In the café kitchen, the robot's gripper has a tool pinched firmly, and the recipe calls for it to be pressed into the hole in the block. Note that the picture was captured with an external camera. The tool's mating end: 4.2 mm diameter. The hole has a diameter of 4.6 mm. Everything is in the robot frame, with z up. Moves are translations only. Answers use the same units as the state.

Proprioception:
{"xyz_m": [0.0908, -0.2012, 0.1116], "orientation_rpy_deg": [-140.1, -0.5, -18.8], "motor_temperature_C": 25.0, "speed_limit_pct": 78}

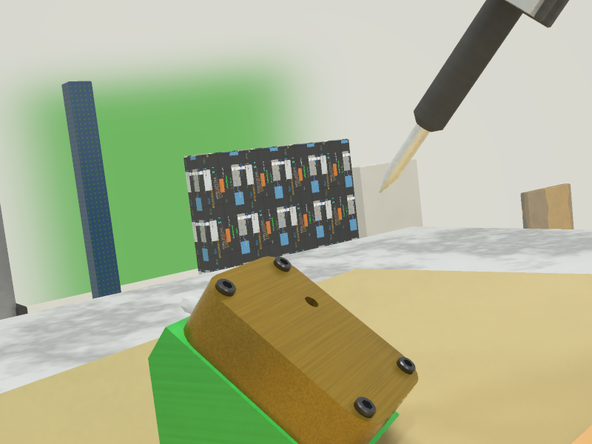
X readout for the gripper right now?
0.0908

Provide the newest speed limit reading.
78%
